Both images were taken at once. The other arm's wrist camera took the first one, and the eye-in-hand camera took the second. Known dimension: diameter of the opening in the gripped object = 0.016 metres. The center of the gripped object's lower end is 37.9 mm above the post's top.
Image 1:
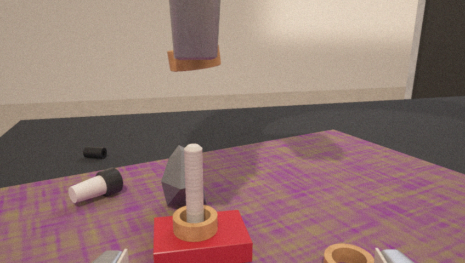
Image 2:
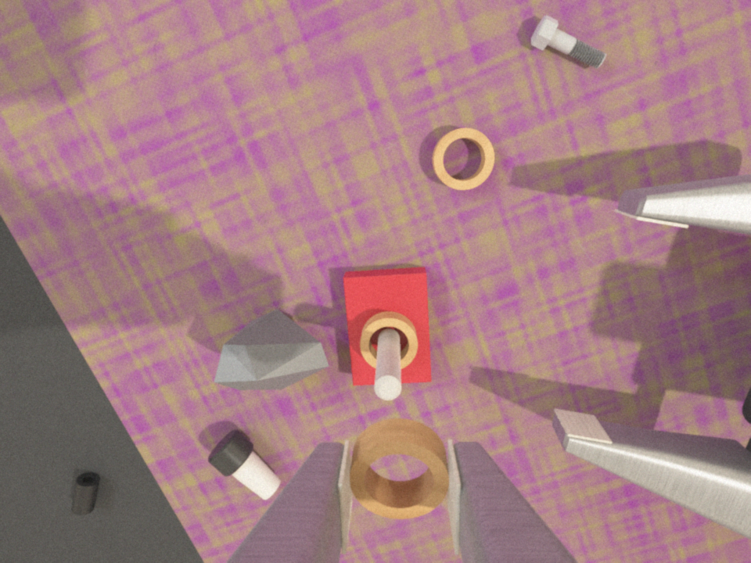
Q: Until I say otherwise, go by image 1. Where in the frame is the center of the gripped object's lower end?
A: (195, 67)

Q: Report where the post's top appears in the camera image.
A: (193, 145)

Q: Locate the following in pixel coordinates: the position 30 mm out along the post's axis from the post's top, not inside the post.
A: (191, 84)

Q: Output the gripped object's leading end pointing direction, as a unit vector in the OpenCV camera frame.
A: [0.12, 0.95, 0.28]

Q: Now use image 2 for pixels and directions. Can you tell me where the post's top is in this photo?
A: (387, 390)

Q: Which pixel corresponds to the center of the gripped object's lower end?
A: (399, 455)

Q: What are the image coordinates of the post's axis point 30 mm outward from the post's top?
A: (386, 444)

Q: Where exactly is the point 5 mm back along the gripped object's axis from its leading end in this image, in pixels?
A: (399, 470)

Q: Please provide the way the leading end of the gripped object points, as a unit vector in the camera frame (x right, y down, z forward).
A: [0.05, -0.37, 0.93]

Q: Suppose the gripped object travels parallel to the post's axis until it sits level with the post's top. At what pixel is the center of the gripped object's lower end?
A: (397, 384)

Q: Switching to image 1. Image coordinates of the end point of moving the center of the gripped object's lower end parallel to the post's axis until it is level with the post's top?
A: (197, 147)

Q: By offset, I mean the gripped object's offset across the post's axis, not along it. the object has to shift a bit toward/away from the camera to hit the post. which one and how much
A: away, 3 mm

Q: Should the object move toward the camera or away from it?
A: away

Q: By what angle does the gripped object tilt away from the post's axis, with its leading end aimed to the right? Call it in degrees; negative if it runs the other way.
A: 7

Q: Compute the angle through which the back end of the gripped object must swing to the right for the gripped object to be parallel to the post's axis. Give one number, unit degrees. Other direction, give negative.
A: 7

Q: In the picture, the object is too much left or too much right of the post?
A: Too much right

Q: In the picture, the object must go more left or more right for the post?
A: More left

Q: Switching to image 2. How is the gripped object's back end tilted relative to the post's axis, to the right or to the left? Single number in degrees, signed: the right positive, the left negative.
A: -1
